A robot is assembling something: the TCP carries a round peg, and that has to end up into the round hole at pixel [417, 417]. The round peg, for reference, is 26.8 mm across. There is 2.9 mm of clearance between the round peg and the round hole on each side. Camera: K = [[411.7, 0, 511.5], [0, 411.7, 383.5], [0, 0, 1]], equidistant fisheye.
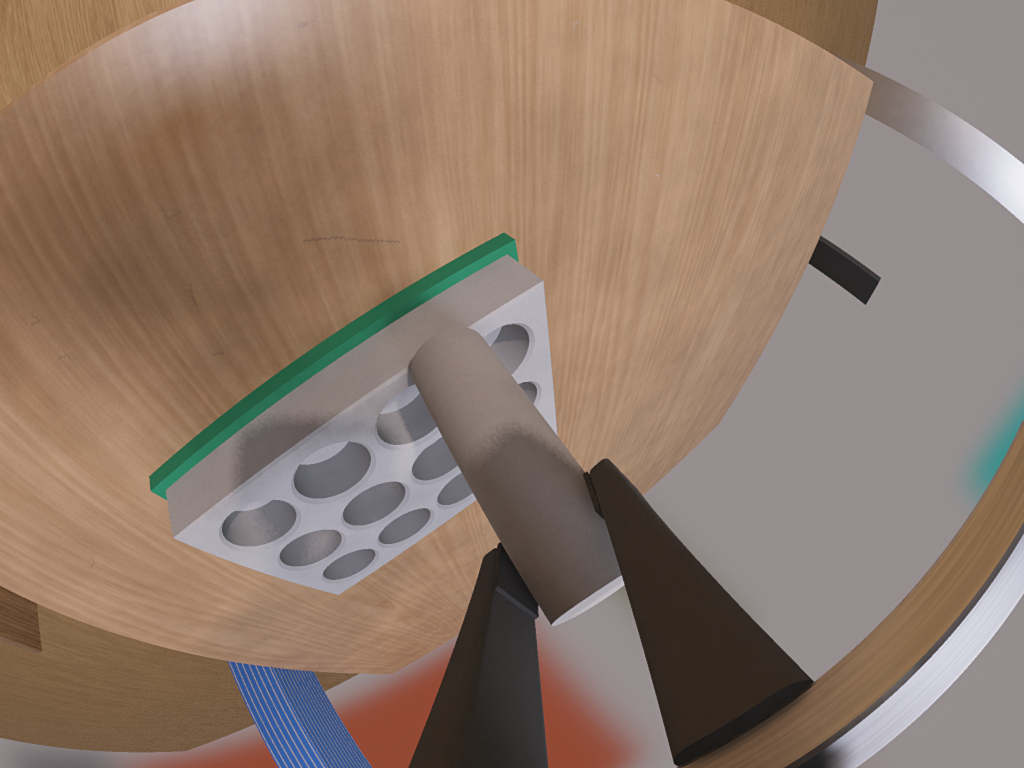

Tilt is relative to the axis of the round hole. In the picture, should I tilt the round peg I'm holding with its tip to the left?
Yes
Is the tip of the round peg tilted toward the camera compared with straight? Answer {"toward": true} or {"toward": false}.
{"toward": false}
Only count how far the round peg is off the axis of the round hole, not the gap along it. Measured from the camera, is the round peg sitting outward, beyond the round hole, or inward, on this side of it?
Inward
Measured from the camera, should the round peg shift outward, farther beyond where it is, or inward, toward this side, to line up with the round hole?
Outward
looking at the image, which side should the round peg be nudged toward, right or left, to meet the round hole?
left
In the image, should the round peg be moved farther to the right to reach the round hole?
No
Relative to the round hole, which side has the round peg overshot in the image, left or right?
Right
